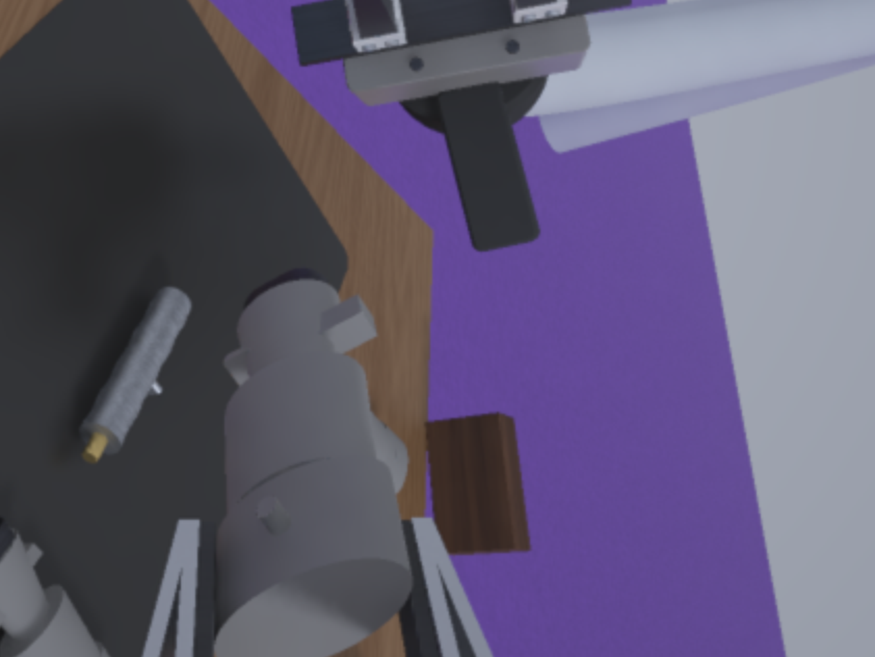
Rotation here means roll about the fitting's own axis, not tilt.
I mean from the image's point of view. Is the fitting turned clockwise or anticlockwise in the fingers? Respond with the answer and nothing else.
anticlockwise

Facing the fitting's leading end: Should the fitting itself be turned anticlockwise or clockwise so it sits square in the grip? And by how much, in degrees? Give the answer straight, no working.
anticlockwise, 32 degrees

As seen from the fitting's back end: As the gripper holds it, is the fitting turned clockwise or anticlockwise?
anticlockwise

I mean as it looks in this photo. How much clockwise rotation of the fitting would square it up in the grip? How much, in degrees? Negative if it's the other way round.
32
